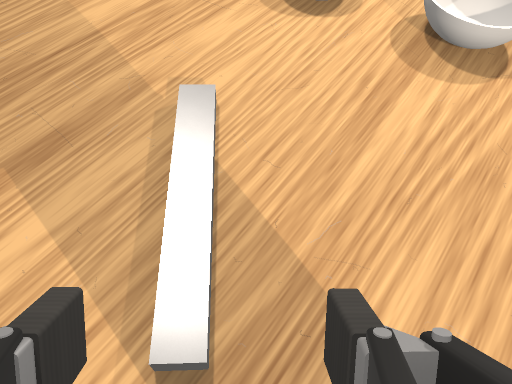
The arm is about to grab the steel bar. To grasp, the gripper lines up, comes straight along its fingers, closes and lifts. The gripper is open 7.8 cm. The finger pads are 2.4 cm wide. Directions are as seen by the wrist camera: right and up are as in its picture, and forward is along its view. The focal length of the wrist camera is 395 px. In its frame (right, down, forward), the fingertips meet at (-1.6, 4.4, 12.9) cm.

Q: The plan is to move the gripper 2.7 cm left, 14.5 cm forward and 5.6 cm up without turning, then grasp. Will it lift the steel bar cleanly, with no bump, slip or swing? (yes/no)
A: yes

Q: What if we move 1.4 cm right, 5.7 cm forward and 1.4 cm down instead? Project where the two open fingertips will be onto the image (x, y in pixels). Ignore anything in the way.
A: (168, 313) and (333, 313)

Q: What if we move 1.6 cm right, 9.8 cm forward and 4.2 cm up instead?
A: (186, 194) and (322, 196)

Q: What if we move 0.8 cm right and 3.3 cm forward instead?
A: (140, 298) and (330, 298)

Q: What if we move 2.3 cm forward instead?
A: (111, 305) and (314, 305)

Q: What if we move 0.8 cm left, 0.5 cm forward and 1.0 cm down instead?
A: (66, 351) and (298, 351)
